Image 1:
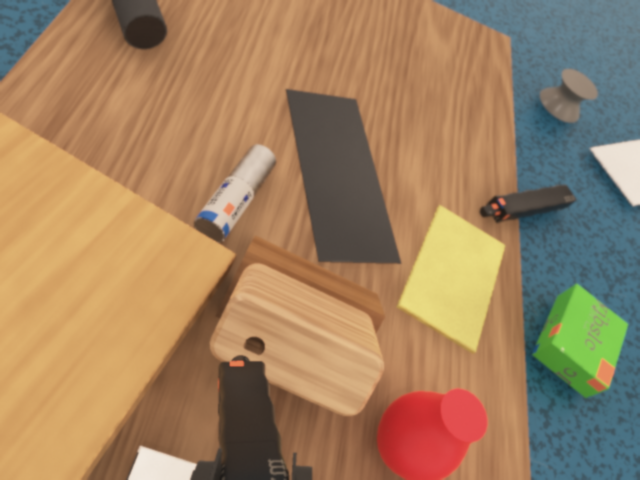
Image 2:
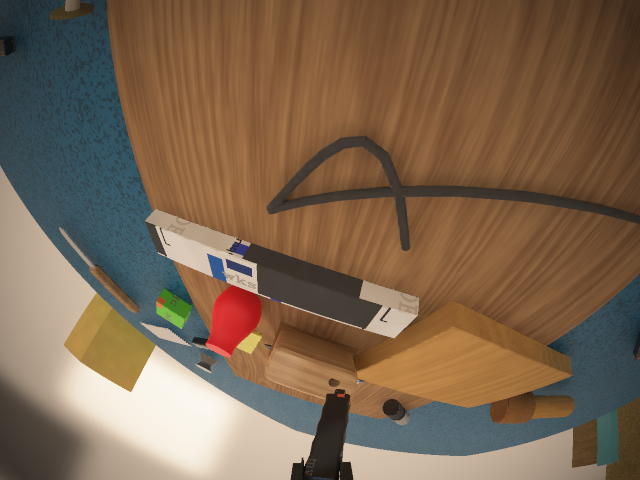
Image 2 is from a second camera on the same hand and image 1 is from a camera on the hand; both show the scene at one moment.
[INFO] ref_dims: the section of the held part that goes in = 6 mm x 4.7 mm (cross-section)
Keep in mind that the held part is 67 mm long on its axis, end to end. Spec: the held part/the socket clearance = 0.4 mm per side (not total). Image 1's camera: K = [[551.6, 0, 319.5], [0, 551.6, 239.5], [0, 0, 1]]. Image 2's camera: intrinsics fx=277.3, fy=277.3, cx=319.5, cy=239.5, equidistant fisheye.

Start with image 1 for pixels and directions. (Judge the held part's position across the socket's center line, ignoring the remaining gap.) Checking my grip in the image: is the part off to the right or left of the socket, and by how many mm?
Left, 3 mm

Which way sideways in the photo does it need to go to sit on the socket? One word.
right

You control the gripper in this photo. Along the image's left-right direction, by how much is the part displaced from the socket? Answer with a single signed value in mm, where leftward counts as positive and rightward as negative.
+3 mm

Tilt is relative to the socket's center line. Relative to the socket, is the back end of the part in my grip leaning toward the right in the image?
Yes

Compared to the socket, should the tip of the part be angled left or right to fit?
Right.

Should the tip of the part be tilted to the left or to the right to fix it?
The tip should be tilted to the right.

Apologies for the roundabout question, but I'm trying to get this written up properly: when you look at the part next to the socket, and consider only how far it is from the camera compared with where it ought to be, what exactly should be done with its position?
Move it closer to the camera

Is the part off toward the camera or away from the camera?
away from the camera

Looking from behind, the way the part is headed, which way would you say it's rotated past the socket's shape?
Counterclockwise.

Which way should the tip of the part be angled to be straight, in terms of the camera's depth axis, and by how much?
Toward the camera, 4°
